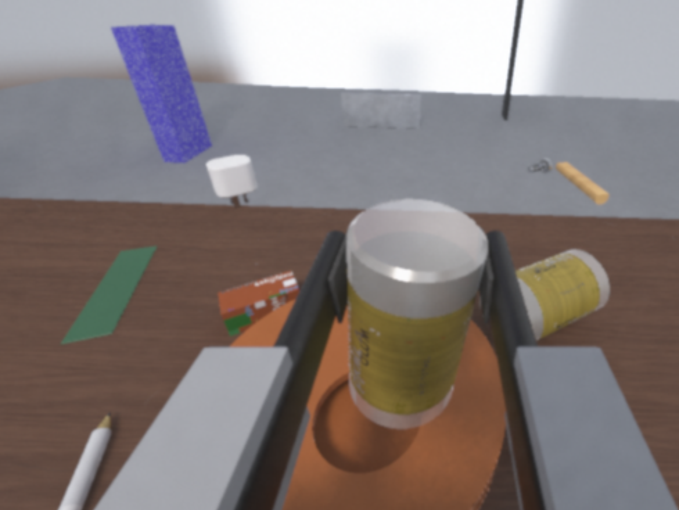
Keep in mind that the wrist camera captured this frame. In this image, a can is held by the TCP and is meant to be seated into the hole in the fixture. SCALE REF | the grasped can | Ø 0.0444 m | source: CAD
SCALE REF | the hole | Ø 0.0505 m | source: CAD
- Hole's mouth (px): (368, 412)
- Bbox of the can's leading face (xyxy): [354, 340, 447, 426]
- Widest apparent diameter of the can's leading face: 94 px
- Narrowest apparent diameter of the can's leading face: 85 px
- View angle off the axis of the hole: 31°
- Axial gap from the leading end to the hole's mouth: 26.2 mm
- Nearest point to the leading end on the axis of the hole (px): (364, 378)
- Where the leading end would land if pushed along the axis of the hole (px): (402, 412)
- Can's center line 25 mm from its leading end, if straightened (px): (400, 339)
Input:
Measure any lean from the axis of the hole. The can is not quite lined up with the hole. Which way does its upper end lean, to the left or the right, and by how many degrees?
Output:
To the right, 5°
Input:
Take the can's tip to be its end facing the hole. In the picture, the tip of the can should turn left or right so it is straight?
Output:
right
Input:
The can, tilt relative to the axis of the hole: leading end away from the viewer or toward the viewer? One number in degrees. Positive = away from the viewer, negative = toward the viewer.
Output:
1
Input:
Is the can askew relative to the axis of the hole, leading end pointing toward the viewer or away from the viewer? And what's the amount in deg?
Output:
1° away
